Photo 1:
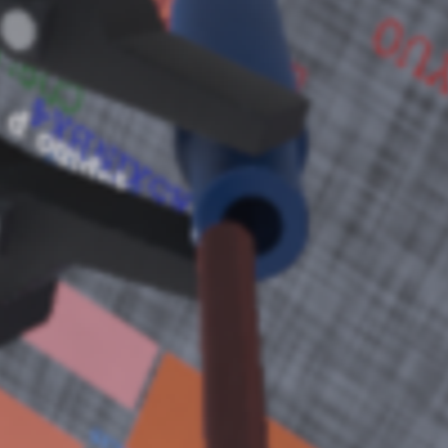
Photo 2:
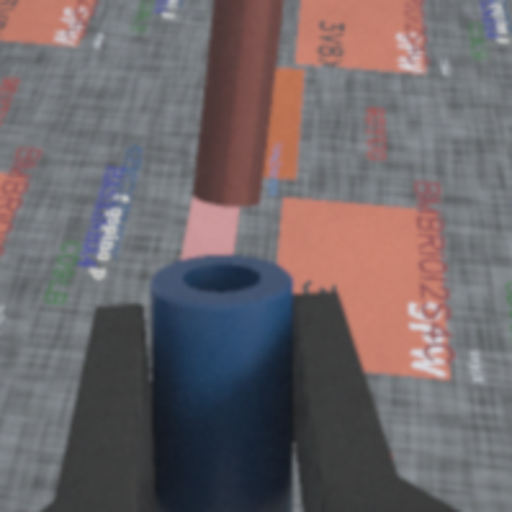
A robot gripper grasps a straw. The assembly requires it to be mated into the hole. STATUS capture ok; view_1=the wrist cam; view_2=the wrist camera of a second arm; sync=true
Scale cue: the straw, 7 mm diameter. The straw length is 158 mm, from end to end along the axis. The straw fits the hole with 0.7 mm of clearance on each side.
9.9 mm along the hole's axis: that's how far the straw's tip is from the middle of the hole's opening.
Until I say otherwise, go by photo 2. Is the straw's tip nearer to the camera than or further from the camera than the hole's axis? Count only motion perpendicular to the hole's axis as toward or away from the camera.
Nearer

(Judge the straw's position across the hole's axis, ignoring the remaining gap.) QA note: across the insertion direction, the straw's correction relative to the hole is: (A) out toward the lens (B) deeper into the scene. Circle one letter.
B
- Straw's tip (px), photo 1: (225, 248)
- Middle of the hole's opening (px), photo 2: (221, 277)
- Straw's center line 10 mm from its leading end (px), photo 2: (237, 100)
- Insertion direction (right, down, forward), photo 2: [0.00, 0.99, 0.14]

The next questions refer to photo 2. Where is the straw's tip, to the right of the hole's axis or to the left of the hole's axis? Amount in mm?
0.5 mm right
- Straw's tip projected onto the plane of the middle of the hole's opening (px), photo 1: (223, 222)
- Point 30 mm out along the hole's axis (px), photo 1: (262, 314)
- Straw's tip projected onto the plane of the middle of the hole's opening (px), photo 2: (226, 290)

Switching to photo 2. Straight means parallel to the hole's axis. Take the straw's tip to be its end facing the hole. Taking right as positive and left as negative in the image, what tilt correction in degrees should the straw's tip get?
7°
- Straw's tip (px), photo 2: (226, 197)
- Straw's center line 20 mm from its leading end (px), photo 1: (230, 328)

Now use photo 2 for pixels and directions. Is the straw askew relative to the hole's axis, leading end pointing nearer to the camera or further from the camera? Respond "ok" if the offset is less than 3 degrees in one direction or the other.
ok
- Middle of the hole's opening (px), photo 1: (251, 226)

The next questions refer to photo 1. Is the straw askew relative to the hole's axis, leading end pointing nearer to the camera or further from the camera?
Nearer

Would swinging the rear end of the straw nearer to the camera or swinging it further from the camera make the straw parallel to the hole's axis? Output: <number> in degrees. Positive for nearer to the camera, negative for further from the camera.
+7
